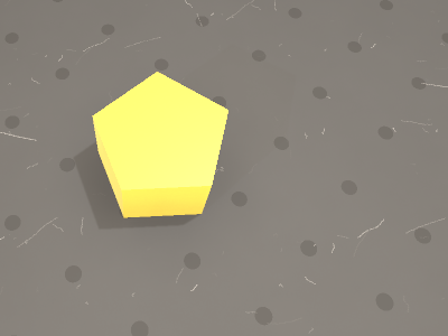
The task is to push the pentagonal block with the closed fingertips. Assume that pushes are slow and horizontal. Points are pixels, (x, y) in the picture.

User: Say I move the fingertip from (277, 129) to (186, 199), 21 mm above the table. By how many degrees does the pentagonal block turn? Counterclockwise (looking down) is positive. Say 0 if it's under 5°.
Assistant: -24
